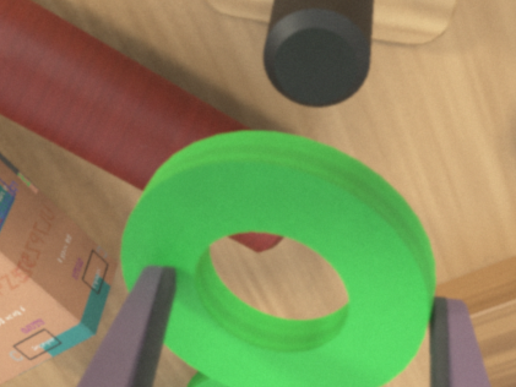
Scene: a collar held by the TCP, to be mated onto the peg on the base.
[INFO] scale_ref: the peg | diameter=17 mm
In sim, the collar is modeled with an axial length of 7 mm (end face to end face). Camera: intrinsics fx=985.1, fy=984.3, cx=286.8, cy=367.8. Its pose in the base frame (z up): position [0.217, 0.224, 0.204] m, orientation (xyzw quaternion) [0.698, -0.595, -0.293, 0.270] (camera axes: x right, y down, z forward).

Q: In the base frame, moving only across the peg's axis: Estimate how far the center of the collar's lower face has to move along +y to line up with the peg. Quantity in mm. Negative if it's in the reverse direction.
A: -0.6
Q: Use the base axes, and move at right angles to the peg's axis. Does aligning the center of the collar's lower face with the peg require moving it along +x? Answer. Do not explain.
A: Yes
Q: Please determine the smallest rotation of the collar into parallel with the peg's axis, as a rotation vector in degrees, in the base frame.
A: [9, 1, 0]
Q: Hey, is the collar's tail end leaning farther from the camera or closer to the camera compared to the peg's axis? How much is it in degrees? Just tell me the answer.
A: 1 deg farther
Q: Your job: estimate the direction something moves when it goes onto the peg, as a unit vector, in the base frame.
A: [0.00, 0.00, -1.00]
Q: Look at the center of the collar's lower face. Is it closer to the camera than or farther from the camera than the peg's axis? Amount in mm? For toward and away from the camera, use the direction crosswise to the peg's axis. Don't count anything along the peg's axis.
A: 8.9 mm farther
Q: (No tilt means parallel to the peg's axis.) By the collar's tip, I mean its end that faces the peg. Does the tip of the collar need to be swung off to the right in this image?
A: No.
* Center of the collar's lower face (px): (283, 262)
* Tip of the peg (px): (315, 66)
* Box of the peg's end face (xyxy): [274, 27, 357, 103]
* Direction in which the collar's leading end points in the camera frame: [0.25, -0.71, 0.66]
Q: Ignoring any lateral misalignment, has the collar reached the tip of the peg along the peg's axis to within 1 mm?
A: No
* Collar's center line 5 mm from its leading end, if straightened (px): (280, 287)
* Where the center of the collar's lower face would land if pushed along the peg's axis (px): (304, 115)
